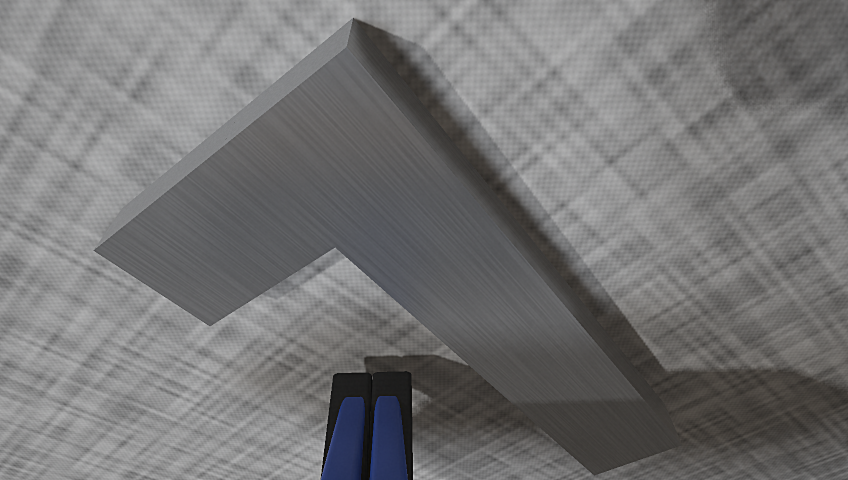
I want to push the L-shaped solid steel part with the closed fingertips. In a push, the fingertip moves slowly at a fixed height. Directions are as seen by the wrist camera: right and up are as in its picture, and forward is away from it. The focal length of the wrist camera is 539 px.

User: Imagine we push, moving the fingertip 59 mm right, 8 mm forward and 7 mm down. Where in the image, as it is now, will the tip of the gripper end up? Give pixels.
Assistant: (602, 400)

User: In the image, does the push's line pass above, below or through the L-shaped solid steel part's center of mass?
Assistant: Below it

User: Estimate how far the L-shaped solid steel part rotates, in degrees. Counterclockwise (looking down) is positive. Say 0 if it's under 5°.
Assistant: 15

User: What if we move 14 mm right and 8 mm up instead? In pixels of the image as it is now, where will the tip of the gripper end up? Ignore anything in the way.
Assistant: (431, 347)
